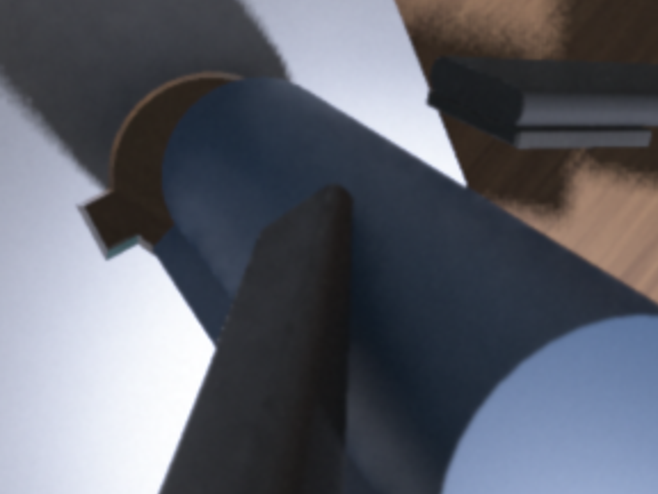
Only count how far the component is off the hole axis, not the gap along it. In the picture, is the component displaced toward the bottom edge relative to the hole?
No

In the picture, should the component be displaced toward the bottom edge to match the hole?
Yes

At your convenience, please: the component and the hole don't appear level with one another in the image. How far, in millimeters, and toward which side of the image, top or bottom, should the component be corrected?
Toward the bottom, 2.1 mm

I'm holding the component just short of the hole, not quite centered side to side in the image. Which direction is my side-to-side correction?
Leftward.

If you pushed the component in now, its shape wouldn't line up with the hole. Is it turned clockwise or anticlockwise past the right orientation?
It's turned anticlockwise past it.

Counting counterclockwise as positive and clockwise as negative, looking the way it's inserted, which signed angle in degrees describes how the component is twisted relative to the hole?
20°
